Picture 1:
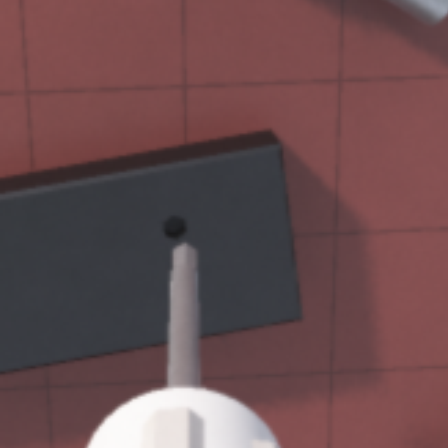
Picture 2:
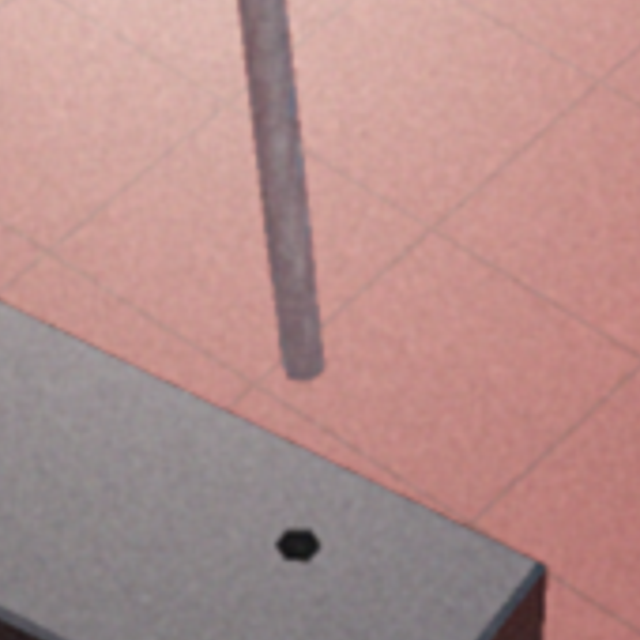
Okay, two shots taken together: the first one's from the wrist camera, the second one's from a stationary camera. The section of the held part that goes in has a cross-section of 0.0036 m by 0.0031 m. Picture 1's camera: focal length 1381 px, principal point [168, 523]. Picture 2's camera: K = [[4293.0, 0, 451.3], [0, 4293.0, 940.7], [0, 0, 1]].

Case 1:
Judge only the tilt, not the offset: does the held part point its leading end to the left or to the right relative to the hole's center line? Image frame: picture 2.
Right

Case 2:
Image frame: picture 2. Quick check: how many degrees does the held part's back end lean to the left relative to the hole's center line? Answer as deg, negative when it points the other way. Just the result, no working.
4

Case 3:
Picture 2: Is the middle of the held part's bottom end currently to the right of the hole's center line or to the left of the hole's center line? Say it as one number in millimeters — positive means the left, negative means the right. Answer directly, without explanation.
-0.7

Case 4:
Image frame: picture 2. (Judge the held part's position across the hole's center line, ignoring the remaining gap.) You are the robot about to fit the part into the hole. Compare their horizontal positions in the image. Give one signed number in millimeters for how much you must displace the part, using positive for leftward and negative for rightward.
+0.7 mm

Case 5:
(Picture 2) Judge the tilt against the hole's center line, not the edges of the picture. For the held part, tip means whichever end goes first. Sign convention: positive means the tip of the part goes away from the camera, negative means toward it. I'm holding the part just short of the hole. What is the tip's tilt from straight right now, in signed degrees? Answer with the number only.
-3

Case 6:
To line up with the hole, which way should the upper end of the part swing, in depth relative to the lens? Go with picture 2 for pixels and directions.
Toward the lens

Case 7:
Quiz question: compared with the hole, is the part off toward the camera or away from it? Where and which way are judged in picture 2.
Away from it

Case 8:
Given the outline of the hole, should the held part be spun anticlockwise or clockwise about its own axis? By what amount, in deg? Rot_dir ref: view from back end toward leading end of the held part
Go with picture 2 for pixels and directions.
Anticlockwise, 11 deg

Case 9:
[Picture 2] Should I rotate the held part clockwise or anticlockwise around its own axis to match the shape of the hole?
Anticlockwise

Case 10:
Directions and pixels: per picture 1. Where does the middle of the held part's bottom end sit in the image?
[184, 255]

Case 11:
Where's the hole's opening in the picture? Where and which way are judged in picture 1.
[174, 227]

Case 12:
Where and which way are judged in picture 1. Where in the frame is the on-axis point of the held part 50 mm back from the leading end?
[184, 383]

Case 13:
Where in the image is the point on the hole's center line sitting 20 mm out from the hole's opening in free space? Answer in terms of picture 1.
[186, 263]

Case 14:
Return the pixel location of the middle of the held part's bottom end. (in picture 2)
[304, 369]

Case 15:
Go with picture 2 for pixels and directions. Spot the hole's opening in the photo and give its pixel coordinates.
[298, 545]

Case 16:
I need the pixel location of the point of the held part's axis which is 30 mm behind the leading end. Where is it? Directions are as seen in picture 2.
[270, 77]

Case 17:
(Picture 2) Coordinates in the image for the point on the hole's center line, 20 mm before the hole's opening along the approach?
[295, 381]

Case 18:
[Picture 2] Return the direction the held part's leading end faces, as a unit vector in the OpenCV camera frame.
[0.05, 0.61, 0.79]

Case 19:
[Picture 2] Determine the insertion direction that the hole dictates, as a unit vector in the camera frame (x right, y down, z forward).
[-0.02, 0.56, 0.83]

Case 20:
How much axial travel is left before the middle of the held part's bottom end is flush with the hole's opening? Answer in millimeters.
20.2 mm

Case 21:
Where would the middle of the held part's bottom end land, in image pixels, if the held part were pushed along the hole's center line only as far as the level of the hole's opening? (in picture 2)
[306, 535]

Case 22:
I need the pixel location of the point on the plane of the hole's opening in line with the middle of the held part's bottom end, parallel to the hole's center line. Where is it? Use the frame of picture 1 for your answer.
[173, 219]

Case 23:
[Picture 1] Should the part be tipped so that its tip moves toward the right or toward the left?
Its tip should move toward the left.
